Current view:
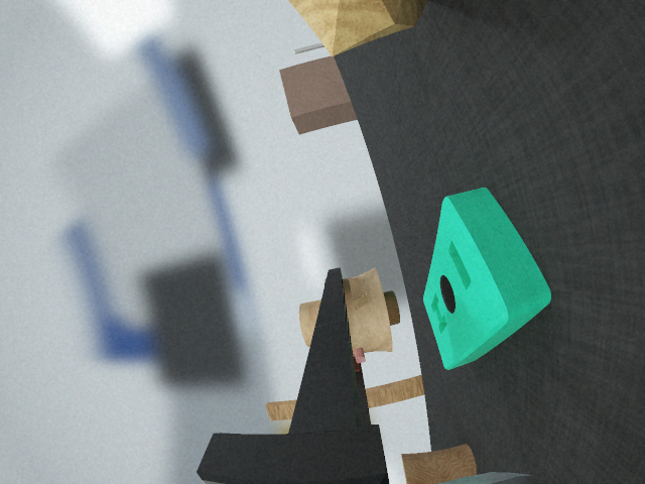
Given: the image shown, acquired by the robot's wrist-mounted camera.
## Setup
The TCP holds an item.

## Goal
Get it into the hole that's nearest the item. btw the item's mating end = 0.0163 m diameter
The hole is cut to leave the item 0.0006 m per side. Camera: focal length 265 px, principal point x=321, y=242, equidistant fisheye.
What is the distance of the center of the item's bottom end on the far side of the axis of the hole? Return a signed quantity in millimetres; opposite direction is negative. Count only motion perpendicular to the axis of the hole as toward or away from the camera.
1.7
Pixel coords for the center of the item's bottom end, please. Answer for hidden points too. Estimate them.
x=396, y=306
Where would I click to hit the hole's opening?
x=447, y=294
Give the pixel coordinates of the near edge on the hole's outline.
x=452, y=292
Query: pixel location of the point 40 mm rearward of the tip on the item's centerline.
x=314, y=323
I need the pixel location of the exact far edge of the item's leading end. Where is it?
x=394, y=307
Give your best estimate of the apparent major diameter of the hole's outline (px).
36 px
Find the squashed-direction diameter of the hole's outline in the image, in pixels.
11 px
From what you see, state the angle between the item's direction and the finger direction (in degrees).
90°
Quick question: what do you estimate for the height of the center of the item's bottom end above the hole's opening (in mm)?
25.6 mm
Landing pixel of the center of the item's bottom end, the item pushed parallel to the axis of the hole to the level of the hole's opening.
x=445, y=292
